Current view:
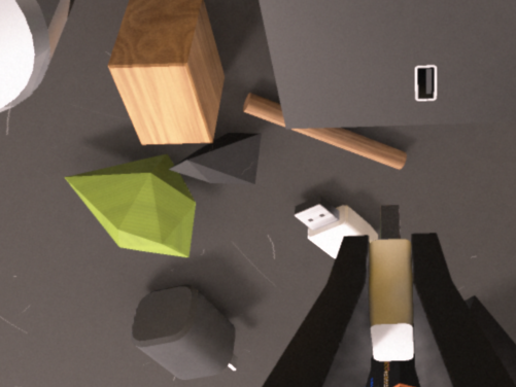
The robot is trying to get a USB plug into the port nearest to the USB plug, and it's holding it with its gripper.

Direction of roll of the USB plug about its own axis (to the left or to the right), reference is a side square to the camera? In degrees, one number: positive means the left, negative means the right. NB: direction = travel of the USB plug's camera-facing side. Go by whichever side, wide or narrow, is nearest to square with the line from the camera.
2
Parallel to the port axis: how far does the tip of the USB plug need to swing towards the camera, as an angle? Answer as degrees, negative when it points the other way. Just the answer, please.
0
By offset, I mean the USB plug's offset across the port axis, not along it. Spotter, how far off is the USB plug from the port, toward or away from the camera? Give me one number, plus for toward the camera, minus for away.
-2 mm
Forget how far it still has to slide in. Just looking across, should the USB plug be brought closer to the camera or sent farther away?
closer
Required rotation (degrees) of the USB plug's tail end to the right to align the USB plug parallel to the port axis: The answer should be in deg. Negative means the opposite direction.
0
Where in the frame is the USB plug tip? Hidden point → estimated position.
(390, 218)
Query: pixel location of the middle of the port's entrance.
(425, 83)
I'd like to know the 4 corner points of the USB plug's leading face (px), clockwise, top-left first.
(380, 204), (399, 204), (400, 232), (382, 233)
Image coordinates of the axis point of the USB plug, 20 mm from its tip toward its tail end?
(391, 288)
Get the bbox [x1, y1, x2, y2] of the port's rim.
[417, 66, 434, 99]
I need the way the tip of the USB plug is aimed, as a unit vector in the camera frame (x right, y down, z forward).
[-0.02, -0.78, 0.63]
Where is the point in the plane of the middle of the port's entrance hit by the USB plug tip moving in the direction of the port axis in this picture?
(388, 90)
